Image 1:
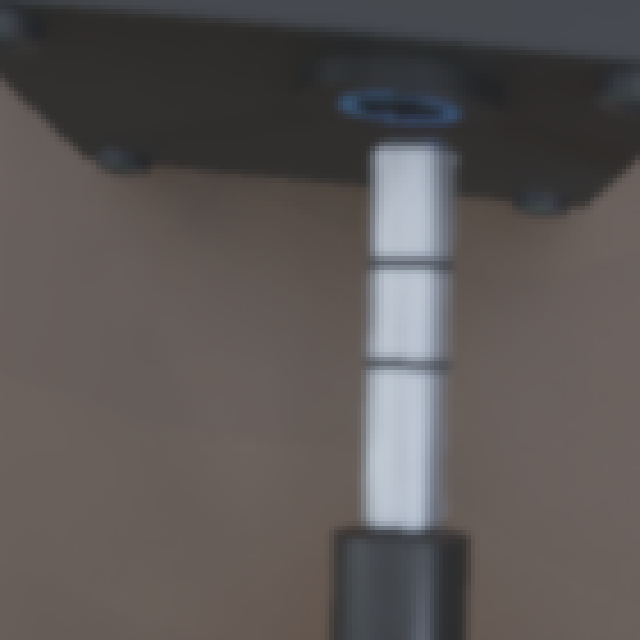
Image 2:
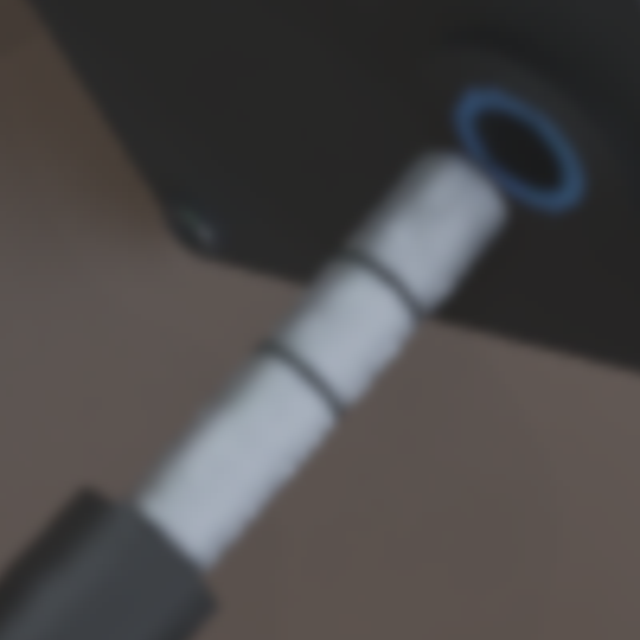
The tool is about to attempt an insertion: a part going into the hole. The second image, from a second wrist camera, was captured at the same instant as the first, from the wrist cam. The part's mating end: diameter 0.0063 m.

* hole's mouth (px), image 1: (400, 108)
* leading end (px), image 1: (415, 141)
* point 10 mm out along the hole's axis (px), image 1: (386, 241)
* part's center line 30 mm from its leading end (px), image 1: (402, 533)
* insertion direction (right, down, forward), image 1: [0.10, -0.98, 0.15]
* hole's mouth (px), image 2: (519, 150)
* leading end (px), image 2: (471, 179)
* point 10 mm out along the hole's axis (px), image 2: (419, 264)
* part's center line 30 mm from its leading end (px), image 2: (148, 549)
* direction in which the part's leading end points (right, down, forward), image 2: [0.68, -0.67, 0.31]
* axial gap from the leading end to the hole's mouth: 2 mm
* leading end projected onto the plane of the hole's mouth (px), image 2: (487, 161)
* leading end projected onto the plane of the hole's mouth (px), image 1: (417, 120)
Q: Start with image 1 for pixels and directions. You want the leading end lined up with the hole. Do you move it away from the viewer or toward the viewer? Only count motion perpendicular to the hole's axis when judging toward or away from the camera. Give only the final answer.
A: toward
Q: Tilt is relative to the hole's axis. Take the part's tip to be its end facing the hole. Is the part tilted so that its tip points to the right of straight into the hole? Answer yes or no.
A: no
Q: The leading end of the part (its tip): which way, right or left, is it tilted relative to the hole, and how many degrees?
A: Left, 4°
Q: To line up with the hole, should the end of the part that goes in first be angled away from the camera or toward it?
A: away
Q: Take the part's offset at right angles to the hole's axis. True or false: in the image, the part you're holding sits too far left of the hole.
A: False
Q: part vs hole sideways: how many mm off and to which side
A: 1 mm, right
